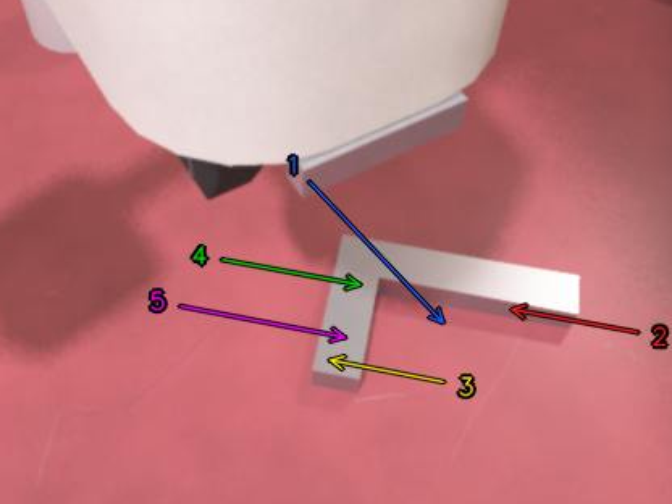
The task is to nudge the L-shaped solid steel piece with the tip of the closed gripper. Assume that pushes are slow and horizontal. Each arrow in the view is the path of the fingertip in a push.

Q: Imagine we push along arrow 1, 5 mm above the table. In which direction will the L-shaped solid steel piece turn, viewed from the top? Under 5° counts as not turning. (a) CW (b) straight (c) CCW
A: c
